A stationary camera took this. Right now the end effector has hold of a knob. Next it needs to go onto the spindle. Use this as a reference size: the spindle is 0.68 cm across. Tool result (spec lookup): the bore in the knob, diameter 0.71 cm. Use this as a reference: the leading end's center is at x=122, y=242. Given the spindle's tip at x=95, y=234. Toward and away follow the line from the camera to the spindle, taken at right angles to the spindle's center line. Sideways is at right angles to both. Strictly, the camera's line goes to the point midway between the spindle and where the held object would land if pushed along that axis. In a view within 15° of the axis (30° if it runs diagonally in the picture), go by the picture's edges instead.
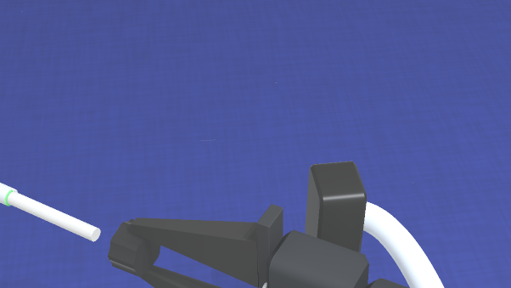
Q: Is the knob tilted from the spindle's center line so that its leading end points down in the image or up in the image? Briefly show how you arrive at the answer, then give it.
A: Leading end at x=122, y=242
10 mm back along its center line: x=140, y=249
If it were straight, that would be at x=139, y=249
The difference has a component of 0.9 px up in the image
At about 2.18 px/mm, that's 0.9 / 2.18 = 0.4 mm
Its tail end leans asin(0.4 / 10) = 2° that way, so its leading end points down in the image
Answer: down
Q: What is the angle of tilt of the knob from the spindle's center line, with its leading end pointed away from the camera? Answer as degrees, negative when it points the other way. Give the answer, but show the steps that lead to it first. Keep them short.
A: If it were straight, the knob would be seen about 60° from end-on
It's seen about 62° from end-on
Its tail end leans 62 - 60 = 2° farther from the camera, so its leading end points closer to the camera
Answer: -2
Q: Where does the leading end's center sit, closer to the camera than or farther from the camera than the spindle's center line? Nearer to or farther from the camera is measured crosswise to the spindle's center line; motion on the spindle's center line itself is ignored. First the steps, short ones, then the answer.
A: Leading end at x=122, y=242, spindle at x=95, y=234
Gap along the axis ≈ 16.8 mm
Pushed straight on, it lands at x=94, y=230
Its miss has a component of 2.9 px closer to the camera
Scale that way ≈ 1.1 px/mm
Offset = 2.9 / 1.1 = 2.6 mm
Answer: closer
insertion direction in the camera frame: [-0.88, -0.29, 0.38]
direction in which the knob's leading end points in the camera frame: [-0.91, -0.26, 0.34]
